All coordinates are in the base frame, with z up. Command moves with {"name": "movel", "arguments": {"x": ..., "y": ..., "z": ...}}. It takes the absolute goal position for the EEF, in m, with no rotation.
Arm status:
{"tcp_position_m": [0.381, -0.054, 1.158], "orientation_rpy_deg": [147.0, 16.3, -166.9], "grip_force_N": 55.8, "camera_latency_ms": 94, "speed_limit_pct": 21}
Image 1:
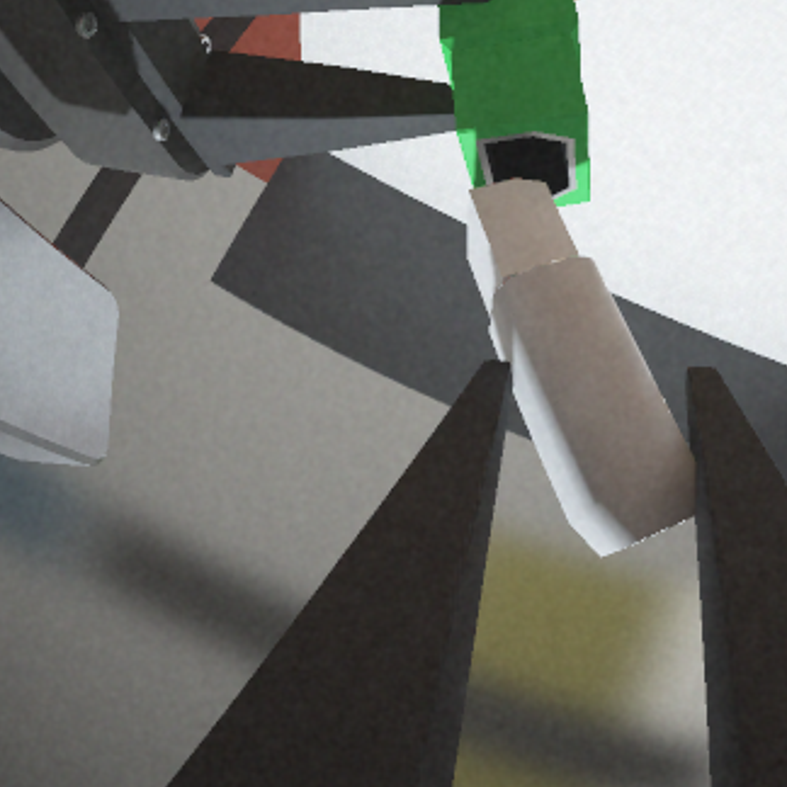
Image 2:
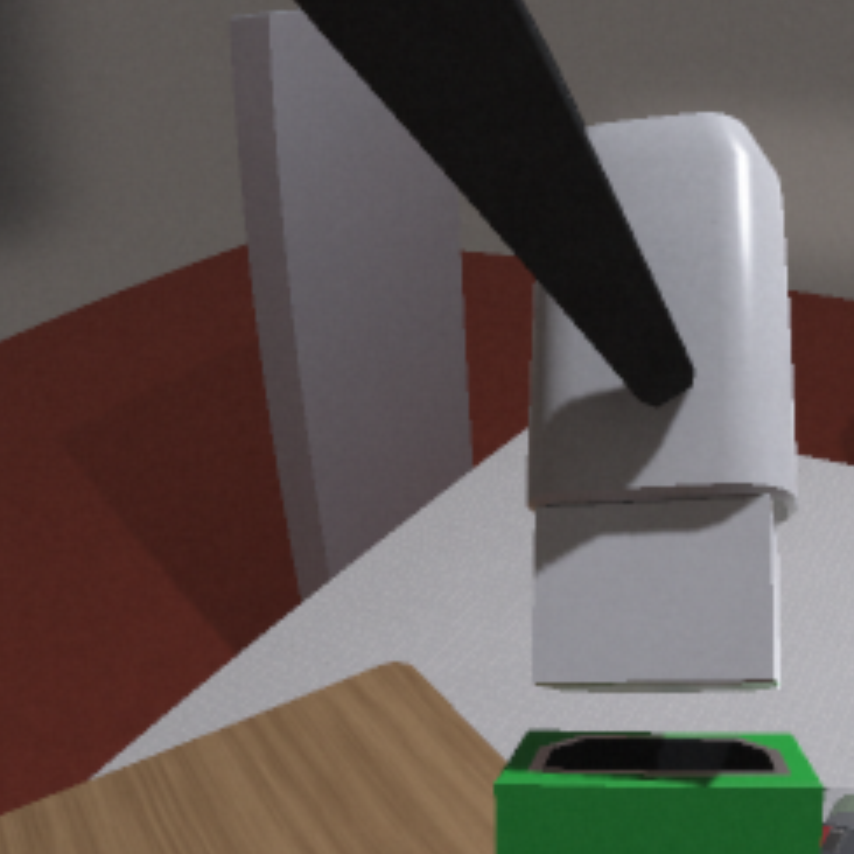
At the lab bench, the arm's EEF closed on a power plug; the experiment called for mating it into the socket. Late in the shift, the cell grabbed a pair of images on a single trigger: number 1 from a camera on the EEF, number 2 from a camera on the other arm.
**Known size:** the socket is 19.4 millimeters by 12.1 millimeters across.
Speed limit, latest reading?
21%

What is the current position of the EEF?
[0.381, -0.054, 1.158]

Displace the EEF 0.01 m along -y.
{"name": "movel", "arguments": {"x": 0.381, "y": -0.064, "z": 1.158}}
